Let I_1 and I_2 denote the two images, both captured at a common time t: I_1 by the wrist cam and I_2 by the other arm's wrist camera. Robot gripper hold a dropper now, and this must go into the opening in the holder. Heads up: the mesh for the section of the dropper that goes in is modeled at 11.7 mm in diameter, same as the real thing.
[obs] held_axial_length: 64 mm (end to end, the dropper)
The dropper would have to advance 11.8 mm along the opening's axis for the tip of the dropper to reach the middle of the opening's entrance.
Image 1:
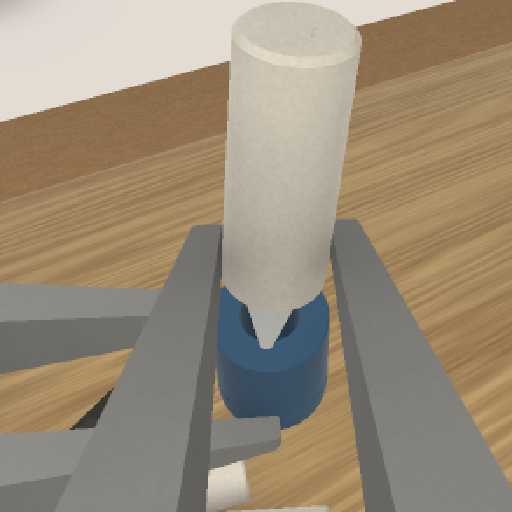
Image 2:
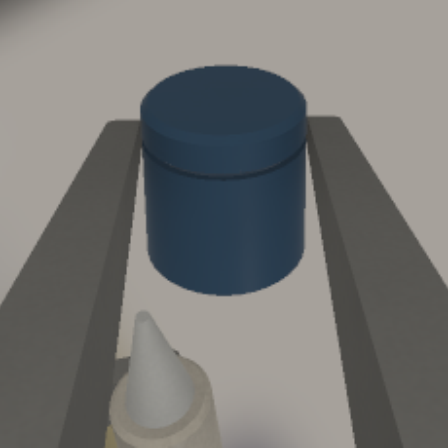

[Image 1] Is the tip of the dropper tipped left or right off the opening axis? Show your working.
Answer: Tip at (266, 343)
50 mm back along its center line: (288, 115)
If it were straight, that would be at (254, 142)
The difference has a component of 36.1 px right
At about 7.19 px/mm, that's 36.1 / 7.19 = 5.0 mm
Its tail end leans asin(5.0 / 50) = 6° that way, so its tip points left
Answer: left
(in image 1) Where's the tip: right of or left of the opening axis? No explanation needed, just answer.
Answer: left
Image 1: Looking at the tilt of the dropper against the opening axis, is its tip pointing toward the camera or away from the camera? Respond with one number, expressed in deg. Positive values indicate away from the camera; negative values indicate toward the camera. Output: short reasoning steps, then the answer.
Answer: If it were straight, the dropper would be seen about 31° from end-on
It's seen about 38° from end-on
Its tail end leans 38 - 31 = 7° away from the camera, so its tip points toward the camera
Answer: -7
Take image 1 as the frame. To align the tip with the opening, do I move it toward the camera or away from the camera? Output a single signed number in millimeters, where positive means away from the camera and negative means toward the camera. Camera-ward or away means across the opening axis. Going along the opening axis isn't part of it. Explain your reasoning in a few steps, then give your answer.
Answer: Image 1: tip at (266, 343), opening at (269, 314)
Image 2: tip at (142, 316), opening at (226, 243)
Let g be the gap along the axis, d the offset away from image 1's camera, and s the offset to the right in image 1
s ≈ -0.9 mm
In image 1 it looks -5.0 mm out along the axis: 0.54 g + 0.84 d = -5.0
In image 2 it looks 10.6 mm out along the axis: 0.8 g - 0.04 d - 0.59 s = 10.6
Solving: g = 11.9 mm, d = -13.6 mm
Answer: 13.6
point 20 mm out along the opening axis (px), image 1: (266, 253)
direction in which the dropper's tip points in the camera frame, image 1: [-0.08, 0.85, 0.52]
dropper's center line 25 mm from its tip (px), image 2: (166, 424)
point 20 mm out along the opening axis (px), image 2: (228, 347)
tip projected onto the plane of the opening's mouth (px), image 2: (138, 252)
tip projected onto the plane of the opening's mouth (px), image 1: (268, 377)
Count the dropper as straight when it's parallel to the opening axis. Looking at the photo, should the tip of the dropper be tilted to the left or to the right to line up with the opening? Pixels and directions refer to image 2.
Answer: To the right.
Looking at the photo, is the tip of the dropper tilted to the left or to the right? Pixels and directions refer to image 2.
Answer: To the left.
